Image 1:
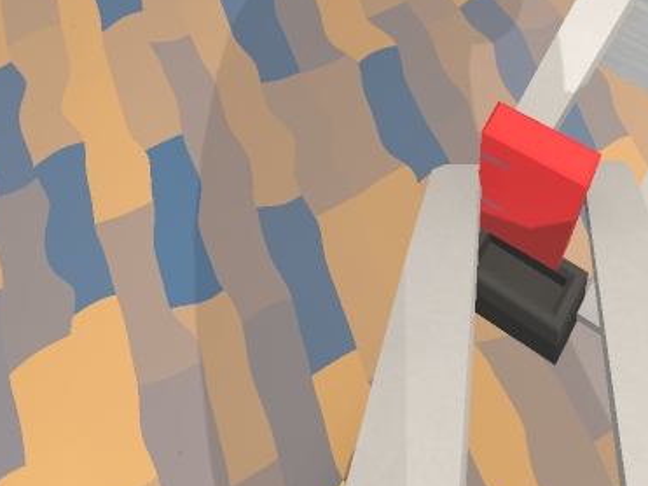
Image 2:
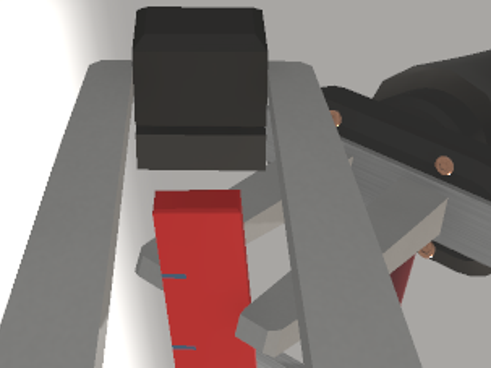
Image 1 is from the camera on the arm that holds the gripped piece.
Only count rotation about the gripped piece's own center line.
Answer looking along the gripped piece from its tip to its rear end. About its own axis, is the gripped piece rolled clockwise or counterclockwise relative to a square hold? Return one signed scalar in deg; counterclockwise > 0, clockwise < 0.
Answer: 28
